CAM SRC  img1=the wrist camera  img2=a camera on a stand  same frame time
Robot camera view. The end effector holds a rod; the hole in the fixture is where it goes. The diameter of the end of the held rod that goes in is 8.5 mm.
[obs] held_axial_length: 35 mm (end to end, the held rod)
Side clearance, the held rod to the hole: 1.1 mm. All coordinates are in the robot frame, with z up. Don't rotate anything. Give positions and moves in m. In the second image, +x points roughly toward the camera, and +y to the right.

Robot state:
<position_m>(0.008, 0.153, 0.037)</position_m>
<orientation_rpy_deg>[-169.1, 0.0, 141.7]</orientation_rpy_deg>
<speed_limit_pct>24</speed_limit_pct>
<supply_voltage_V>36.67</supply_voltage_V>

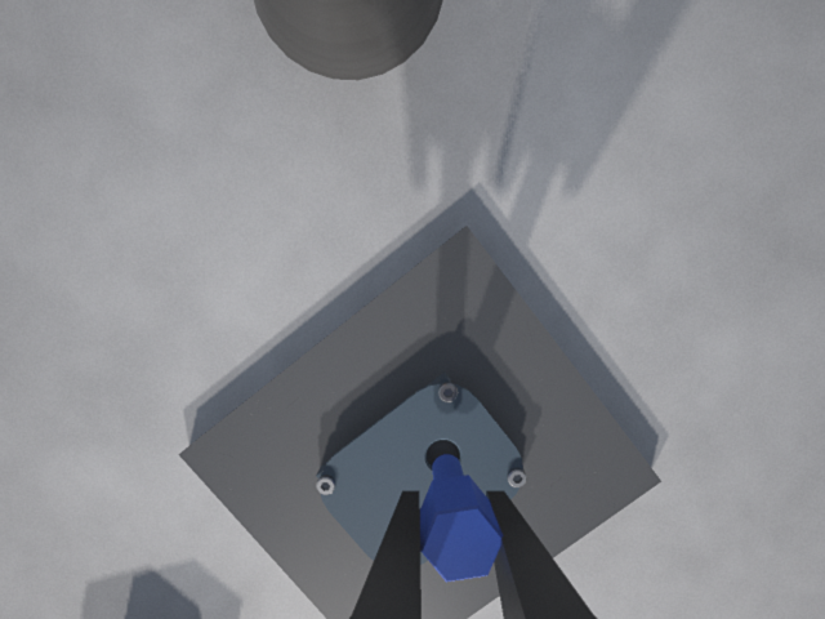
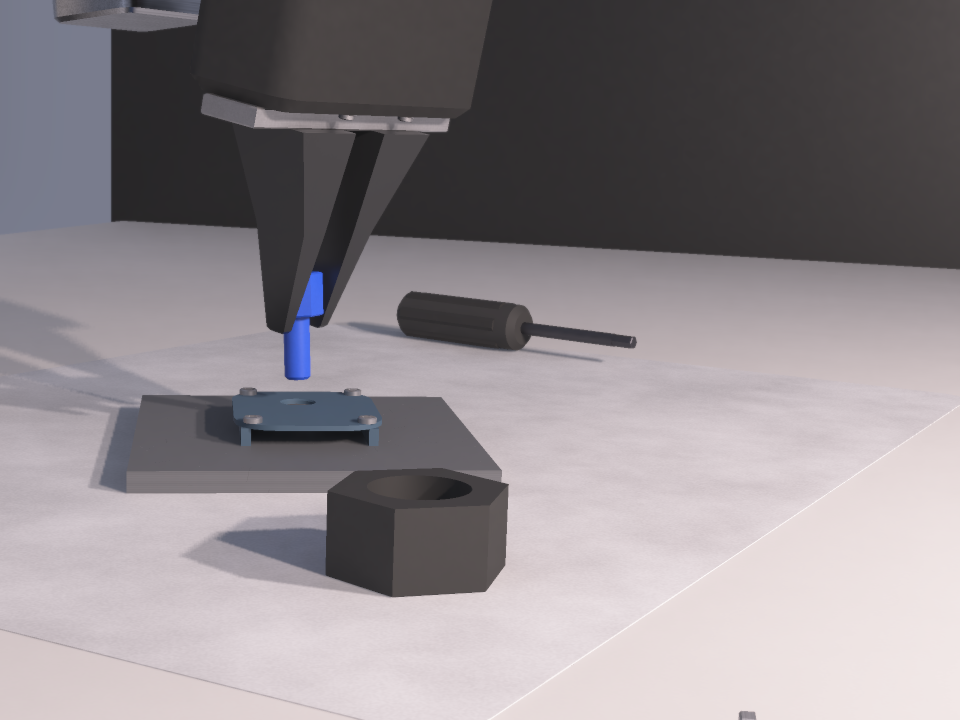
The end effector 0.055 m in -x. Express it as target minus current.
(-0.055, 0.000, 0.000)

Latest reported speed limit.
24%
